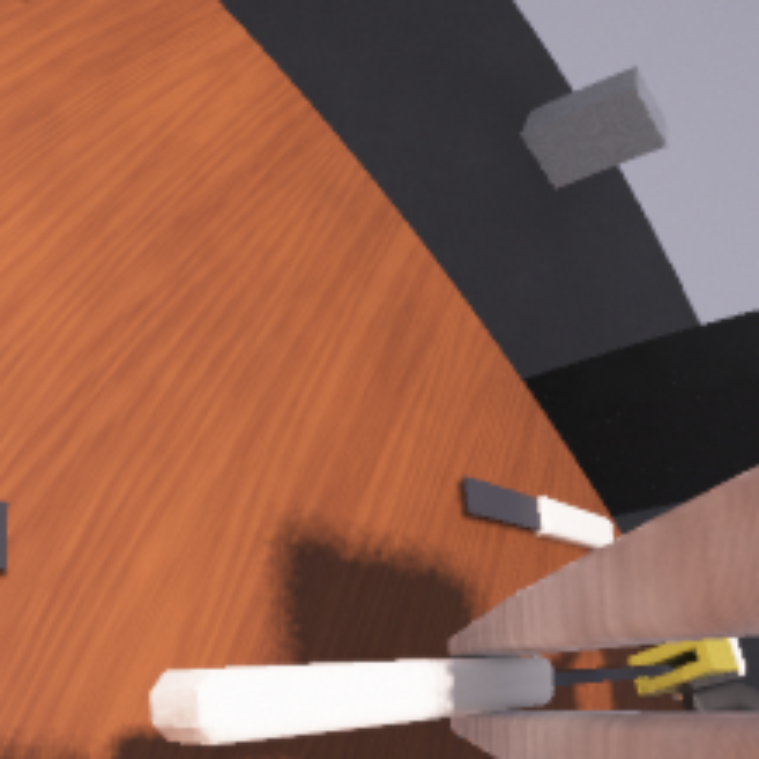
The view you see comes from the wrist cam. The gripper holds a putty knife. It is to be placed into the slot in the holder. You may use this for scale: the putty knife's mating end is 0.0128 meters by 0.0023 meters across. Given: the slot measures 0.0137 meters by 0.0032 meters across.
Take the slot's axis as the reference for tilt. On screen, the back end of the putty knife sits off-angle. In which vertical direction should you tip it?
Up

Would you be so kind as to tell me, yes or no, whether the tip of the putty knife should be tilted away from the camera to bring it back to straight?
Yes

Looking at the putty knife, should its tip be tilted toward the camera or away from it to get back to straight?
away

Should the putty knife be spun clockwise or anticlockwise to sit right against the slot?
anticlockwise

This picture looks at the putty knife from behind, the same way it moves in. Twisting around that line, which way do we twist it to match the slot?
Counterclockwise.

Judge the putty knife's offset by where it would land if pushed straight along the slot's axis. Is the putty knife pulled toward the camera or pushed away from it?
pulled

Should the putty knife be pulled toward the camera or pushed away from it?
pushed

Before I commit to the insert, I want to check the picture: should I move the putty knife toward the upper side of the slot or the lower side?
Move it toward the upper side in the picture.

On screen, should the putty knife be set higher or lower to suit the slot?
higher

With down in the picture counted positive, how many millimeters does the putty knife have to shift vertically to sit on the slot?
-1.8 mm
